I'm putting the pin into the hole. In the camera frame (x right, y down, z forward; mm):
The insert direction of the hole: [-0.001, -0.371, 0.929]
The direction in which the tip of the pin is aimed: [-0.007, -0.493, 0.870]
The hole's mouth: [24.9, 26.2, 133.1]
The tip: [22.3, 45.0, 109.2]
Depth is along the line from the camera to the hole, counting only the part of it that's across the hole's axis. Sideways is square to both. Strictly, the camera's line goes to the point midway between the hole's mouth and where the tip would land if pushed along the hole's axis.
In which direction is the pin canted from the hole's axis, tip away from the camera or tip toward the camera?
toward
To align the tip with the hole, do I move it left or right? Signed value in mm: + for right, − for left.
+5
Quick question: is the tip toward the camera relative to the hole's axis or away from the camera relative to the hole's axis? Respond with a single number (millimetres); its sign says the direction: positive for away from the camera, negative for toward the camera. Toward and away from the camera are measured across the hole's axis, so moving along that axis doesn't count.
+7
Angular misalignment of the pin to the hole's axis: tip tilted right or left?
right
